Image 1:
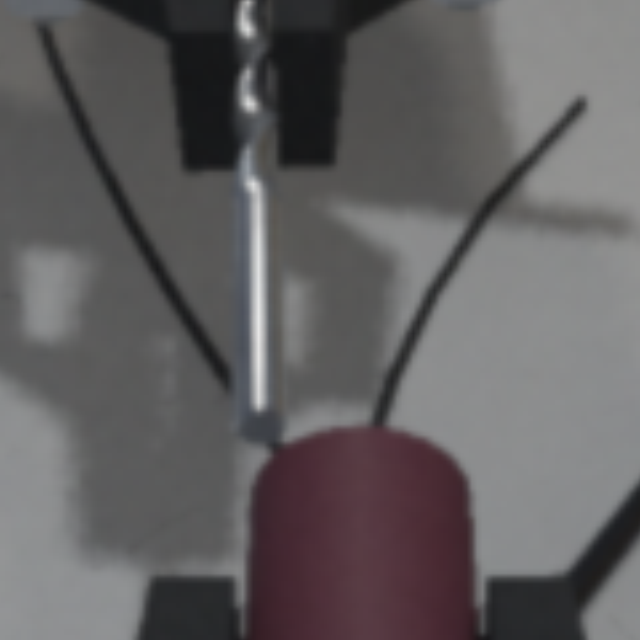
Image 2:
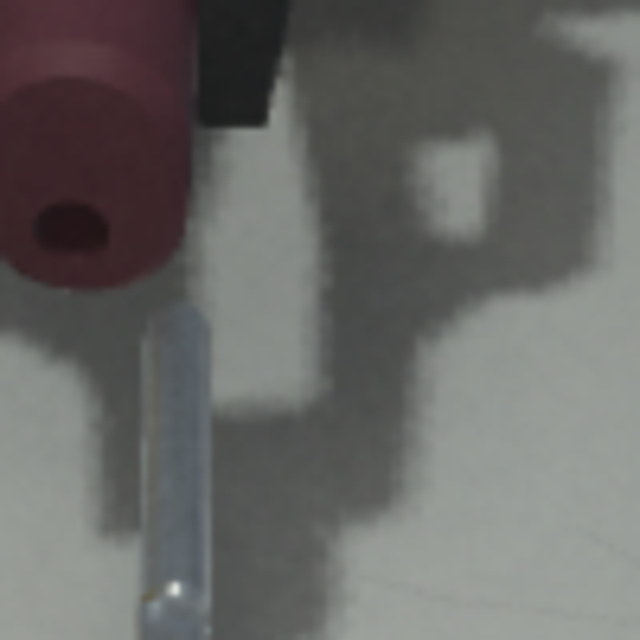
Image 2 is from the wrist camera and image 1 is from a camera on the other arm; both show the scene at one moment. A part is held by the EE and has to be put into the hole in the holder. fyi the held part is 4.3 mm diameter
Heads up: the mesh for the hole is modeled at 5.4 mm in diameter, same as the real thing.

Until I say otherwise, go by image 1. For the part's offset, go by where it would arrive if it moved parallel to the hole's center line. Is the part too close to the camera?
Yes.
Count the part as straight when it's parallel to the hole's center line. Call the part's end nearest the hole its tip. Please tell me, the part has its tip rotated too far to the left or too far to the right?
Too far to the right.
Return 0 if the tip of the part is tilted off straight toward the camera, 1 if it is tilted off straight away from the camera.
1
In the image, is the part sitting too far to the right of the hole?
No
